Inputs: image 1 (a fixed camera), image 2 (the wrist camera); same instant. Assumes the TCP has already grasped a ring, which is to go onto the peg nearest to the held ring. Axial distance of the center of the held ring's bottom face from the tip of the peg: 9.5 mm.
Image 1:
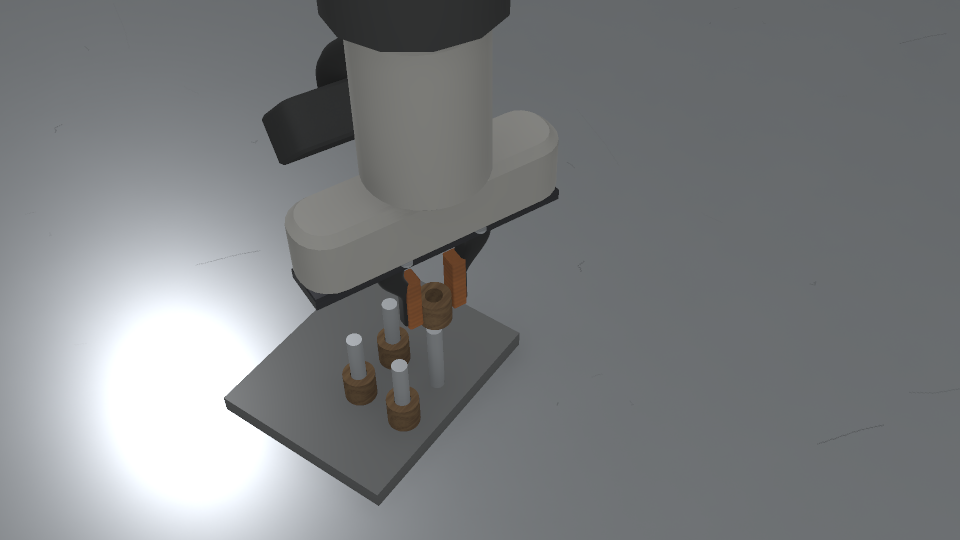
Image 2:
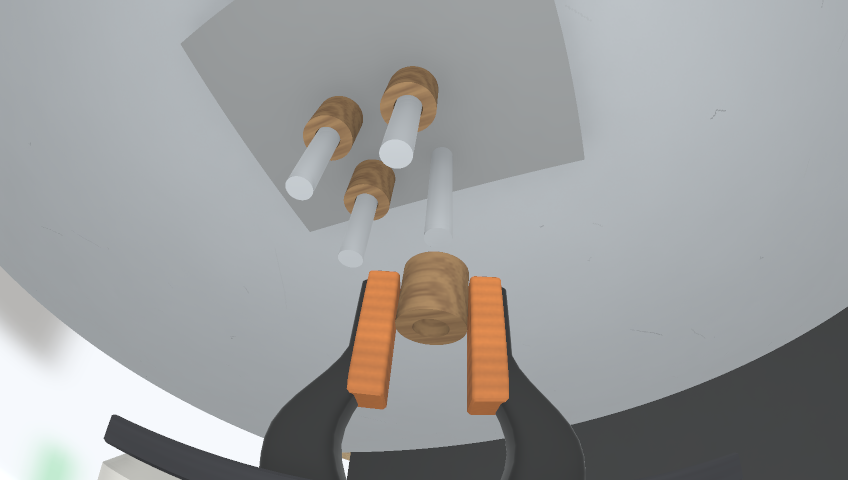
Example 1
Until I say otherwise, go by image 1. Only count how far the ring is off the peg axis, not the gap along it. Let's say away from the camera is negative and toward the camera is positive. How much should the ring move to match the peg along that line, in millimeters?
-1 mm
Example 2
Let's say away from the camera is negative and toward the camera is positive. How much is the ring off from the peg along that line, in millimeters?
+1 mm
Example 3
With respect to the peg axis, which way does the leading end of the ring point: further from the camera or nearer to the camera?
further
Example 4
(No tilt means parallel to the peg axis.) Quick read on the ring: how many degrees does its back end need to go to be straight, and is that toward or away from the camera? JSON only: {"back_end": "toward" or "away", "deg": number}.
{"back_end": "away", "deg": 3}
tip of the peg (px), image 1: (434, 328)
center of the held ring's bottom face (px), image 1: (435, 316)
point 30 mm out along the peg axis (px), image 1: (431, 283)
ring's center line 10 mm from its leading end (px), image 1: (434, 302)
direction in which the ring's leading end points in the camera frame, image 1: [0.02, 0.64, 0.77]
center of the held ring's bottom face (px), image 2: (436, 272)
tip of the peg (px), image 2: (437, 238)
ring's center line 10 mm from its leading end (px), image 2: (432, 308)
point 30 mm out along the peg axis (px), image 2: (431, 347)
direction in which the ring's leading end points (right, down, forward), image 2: [0.09, -0.73, 0.68]
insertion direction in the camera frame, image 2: [0.06, -0.71, 0.70]
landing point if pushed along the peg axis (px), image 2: (438, 243)
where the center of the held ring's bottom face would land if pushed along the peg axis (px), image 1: (436, 330)
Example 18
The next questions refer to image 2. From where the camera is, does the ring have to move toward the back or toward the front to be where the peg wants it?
front
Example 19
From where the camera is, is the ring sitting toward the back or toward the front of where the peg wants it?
back
